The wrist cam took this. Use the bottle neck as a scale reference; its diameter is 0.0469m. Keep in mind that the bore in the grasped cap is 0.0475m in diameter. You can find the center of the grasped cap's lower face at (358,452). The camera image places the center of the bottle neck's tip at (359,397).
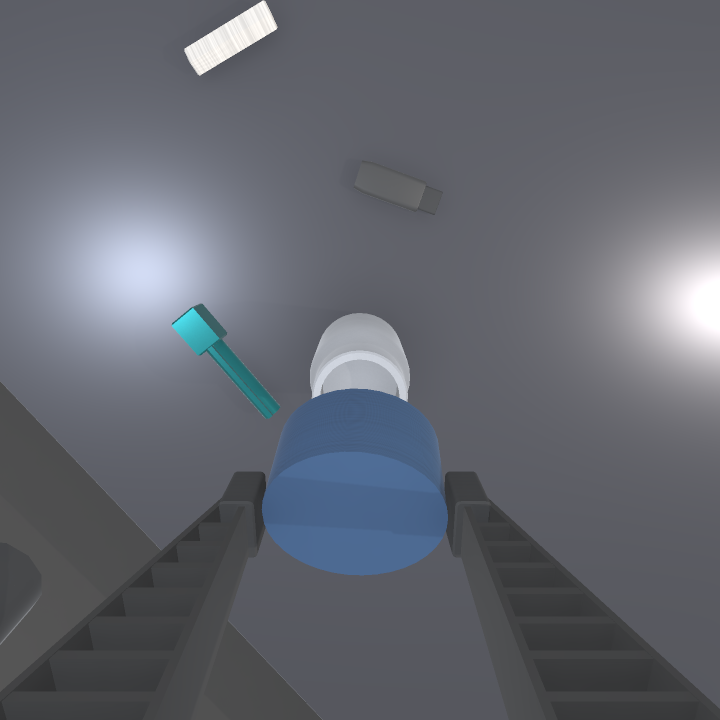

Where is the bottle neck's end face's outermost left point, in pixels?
(313,397)
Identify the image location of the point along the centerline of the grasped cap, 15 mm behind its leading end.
(356,487)
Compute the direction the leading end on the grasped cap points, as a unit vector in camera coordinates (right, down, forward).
[0.05, -0.55, 0.84]
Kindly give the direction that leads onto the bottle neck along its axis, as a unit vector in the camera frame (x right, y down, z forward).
[0.00, -0.27, 0.96]
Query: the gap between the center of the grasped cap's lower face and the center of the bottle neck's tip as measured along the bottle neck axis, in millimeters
77
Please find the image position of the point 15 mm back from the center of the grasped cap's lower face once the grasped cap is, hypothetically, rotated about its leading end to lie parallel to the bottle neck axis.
(358,474)
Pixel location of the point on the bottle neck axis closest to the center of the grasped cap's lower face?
(359,476)
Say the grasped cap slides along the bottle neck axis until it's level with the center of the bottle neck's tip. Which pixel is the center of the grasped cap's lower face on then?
(359,380)
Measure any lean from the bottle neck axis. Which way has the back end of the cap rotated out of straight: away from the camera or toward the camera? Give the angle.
Away from the camera, 18°
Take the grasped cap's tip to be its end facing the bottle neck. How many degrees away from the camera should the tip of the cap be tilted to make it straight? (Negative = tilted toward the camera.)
18°
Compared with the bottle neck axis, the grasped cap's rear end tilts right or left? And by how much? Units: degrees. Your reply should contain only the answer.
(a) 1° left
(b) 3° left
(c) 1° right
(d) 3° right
b
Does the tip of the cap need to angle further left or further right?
Further left
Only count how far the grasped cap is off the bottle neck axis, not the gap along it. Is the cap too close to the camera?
Yes.
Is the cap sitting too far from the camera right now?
No
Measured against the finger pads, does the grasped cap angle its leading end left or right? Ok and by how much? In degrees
3° right
